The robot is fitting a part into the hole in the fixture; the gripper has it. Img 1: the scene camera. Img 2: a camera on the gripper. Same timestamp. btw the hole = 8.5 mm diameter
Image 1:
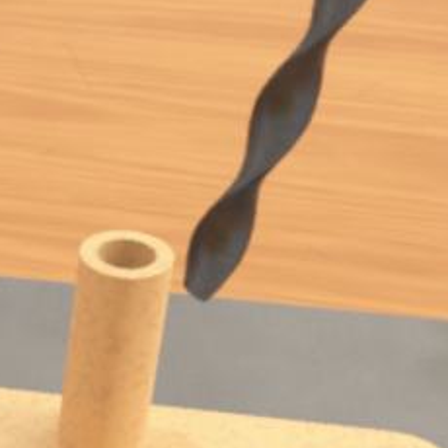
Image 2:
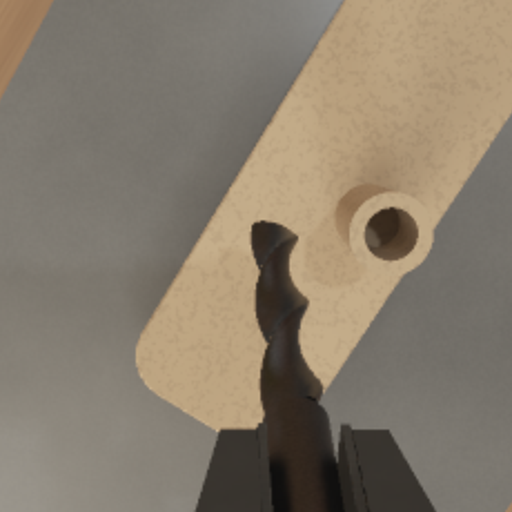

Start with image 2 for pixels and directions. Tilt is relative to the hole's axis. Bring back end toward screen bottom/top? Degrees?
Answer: Toward screen top, 22°
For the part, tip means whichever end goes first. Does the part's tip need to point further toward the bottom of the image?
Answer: Yes
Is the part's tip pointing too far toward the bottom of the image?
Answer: No
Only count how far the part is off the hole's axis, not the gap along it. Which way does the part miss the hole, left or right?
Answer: left
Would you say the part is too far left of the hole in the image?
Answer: Yes
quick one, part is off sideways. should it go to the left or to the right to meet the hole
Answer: to the right
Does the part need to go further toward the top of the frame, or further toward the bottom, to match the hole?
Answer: Further toward the bottom
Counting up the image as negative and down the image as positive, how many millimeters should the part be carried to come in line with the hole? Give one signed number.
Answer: +0.7 mm
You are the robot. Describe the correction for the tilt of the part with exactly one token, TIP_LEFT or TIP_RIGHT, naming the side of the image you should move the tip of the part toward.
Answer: TIP_RIGHT
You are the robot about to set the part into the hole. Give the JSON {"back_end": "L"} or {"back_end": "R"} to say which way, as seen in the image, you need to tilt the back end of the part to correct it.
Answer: {"back_end": "L"}
